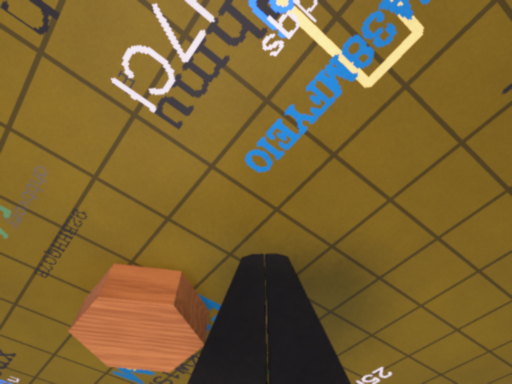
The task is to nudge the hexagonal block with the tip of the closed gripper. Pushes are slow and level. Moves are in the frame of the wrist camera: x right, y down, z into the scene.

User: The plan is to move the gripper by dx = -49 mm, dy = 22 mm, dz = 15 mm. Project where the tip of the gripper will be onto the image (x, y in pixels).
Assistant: (134, 309)

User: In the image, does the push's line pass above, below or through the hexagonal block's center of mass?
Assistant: Above it

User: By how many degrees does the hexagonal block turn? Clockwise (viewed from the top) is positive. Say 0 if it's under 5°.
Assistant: -32
